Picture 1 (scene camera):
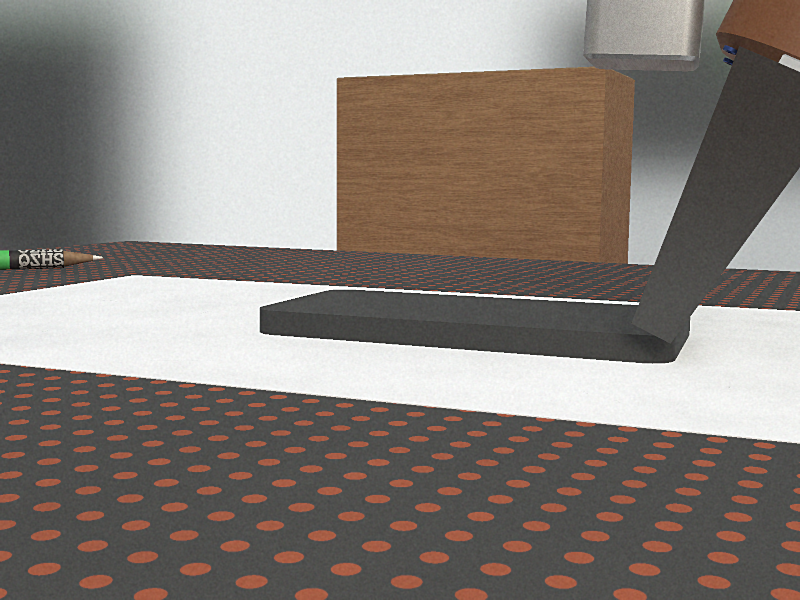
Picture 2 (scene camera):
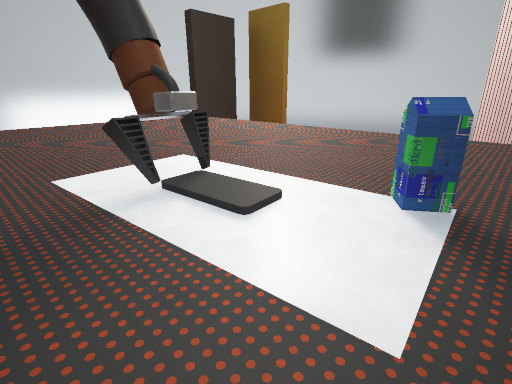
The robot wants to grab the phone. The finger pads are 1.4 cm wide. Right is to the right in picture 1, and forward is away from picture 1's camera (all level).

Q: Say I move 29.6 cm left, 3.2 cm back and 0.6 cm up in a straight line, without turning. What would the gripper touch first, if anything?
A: The phone
